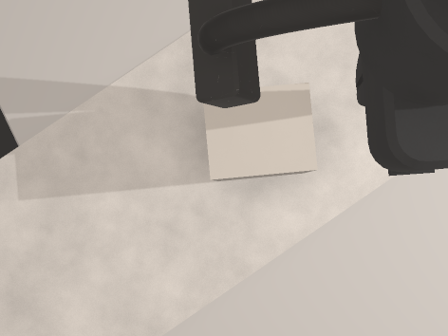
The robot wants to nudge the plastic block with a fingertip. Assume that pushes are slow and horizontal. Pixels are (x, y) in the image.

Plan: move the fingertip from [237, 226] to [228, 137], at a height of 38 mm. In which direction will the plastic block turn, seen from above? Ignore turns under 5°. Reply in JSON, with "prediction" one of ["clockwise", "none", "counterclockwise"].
{"prediction": "clockwise"}
